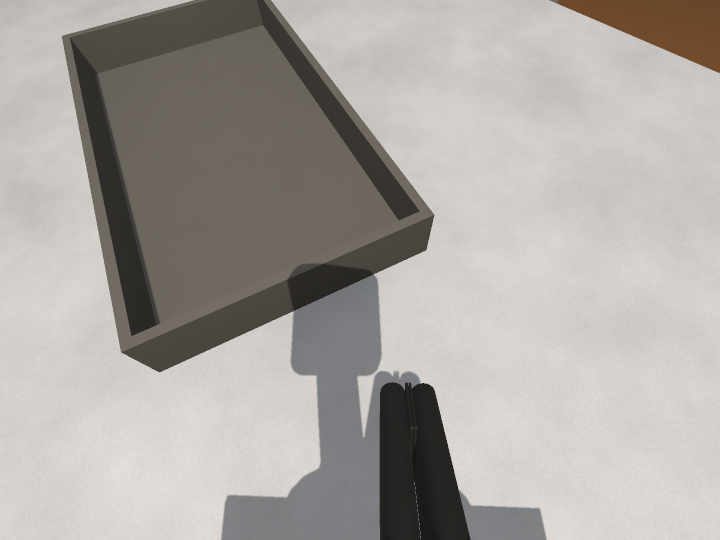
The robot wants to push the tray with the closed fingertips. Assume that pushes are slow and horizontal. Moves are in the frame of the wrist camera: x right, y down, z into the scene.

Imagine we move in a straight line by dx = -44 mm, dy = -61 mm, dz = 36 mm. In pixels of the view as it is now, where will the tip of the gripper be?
(286, 227)

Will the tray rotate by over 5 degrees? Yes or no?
No
